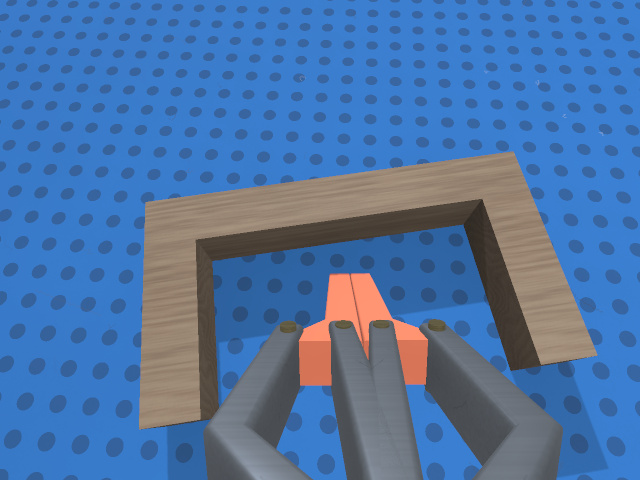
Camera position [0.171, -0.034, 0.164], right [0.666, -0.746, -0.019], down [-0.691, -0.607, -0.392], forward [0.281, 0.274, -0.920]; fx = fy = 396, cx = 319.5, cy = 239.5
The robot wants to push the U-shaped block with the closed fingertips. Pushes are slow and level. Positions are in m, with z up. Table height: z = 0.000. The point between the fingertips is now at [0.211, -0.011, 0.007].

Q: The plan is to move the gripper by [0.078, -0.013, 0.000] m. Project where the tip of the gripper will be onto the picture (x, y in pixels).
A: [481, 183]

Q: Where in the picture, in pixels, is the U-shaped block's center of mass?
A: [343, 251]

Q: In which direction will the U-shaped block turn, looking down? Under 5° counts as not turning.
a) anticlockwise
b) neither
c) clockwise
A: a
